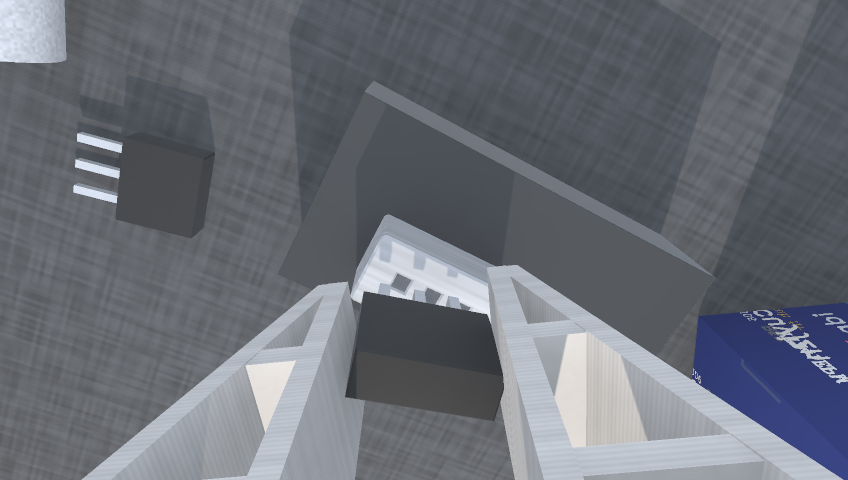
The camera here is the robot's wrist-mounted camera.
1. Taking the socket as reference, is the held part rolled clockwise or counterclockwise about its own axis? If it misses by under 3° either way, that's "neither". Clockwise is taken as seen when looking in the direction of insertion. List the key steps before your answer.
Across its tip, its midline runs from (379, 287) to (457, 302)
Matched to the socket, that would run from (382, 278) to (453, 311)
So it's rolled about 15° counterclockwise
Answer: Counterclockwise
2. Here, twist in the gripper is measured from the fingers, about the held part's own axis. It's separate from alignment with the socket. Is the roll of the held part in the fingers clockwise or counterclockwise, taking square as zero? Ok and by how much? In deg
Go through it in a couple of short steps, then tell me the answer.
Across its tip, its midline runs from (379, 287) to (457, 302)
Square in the fingers, that would run from (378, 300) to (458, 290)
So it's rolled about 19° clockwise
Answer: Clockwise, 19°
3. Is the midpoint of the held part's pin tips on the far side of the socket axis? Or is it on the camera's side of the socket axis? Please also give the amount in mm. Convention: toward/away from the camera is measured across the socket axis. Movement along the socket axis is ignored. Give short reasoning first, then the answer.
Tip at (418, 295), socket at (431, 297)
Gap along the axis ≈ 2.1 mm
Pushed straight in, it lands at (418, 288)
Its miss has a component of 9.9 px towards the camera
Scale that way ≈ 6.0 px/mm
Offset = 9.9 / 6.0 = 1.6 mm
Answer: Camera's side, 1.6 mm
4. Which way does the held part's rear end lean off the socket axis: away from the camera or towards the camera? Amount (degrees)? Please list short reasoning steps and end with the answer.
If it were straight, the held part would be seen about 26° from end-on
It's seen about 24° from end-on
Its rear end leans 26 - 24 = 2° towards the camera, so its tip points away from the camera
Answer: Towards, 2°
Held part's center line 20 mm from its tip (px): (425, 368)
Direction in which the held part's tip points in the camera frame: [-0.05, -0.31, 0.95]
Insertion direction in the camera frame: [-0.02, -0.35, 0.94]
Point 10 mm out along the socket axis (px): (433, 331)
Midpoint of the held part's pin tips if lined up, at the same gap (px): (431, 304)
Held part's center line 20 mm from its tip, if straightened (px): (420, 375)
